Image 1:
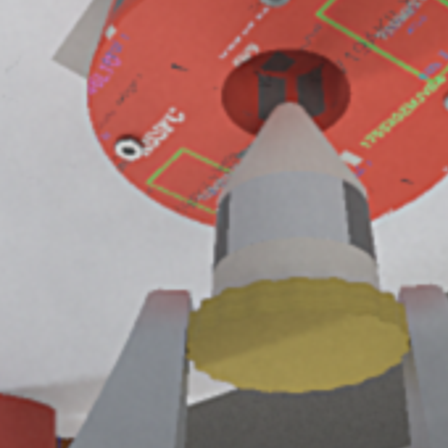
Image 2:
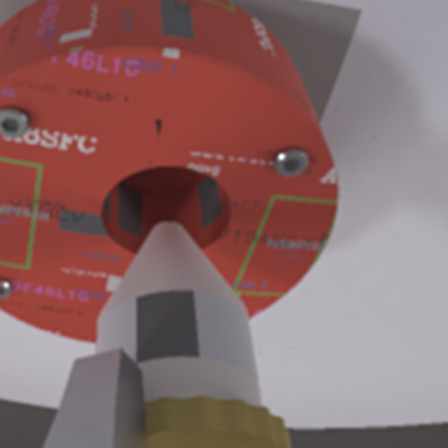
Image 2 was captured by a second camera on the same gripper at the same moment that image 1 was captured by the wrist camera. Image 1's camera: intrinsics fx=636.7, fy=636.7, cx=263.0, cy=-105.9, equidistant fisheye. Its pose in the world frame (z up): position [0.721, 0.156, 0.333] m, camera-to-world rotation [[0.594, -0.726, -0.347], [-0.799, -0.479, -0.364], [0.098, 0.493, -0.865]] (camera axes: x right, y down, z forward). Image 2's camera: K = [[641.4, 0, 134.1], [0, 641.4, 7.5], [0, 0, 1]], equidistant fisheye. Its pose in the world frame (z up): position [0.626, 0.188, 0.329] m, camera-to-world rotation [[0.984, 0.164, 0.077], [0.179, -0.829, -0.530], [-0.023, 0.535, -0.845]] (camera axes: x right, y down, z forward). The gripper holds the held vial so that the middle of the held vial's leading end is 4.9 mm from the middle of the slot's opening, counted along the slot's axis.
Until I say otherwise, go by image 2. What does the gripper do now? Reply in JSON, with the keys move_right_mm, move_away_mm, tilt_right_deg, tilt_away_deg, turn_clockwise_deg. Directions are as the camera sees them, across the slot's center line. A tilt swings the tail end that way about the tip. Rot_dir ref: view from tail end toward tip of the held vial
{"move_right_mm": -0.1, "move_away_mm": -0.3, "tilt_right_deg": 0, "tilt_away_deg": 0, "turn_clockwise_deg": 0}
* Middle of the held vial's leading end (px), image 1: [288, 114]
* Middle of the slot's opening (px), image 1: [286, 98]
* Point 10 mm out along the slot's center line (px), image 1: [287, 132]
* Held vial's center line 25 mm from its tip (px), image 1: [292, 214]
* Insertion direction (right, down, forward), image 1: [0.00, -0.43, 0.90]
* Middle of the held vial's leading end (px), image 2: [168, 233]
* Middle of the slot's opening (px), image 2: [166, 215]
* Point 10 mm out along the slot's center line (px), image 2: [168, 250]
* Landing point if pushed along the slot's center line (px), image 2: [167, 216]
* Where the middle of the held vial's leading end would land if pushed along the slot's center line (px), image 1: [287, 98]
